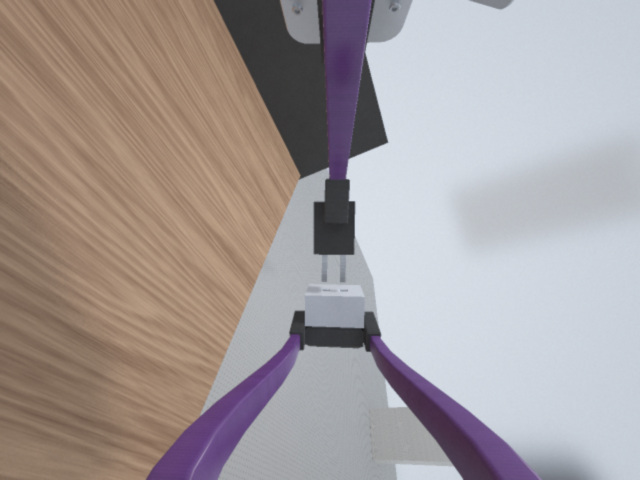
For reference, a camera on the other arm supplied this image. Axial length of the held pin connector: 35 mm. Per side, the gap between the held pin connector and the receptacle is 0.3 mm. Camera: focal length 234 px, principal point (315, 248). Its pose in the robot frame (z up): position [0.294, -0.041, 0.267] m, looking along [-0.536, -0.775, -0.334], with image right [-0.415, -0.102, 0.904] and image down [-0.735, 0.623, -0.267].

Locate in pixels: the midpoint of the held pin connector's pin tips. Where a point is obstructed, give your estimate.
(333, 281)
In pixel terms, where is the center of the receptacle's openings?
(334, 289)
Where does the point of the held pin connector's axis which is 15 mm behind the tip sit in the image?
(333, 248)
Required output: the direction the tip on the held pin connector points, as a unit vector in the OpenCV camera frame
[0.00, 0.99, 0.12]
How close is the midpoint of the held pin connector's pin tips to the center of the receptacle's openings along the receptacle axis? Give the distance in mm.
4.4 mm
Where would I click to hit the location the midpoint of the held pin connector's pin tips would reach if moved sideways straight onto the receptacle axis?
(334, 280)
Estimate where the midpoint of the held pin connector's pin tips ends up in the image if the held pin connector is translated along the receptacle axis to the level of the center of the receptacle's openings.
(333, 291)
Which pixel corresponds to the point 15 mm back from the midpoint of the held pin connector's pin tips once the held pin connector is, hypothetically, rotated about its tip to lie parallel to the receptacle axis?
(333, 248)
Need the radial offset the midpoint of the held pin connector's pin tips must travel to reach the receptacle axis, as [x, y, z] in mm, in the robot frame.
[-1.1, -1.7, -0.1]
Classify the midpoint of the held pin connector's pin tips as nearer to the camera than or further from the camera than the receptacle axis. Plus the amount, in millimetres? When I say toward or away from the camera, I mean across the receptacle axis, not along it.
2.0 mm nearer
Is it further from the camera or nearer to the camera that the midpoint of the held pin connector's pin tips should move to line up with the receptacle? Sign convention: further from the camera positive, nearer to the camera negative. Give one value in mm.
2.0
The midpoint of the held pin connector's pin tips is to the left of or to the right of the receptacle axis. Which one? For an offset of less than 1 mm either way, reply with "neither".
neither
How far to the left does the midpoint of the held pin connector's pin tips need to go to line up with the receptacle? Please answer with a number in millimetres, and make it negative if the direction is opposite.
-0.4
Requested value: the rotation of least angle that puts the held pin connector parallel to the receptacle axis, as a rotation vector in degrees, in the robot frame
[0, 0, 0]
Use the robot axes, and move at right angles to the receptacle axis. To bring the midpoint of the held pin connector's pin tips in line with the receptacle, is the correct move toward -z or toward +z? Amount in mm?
0.1 mm -z
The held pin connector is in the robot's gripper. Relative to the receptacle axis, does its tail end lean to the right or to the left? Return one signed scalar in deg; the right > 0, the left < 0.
0.0
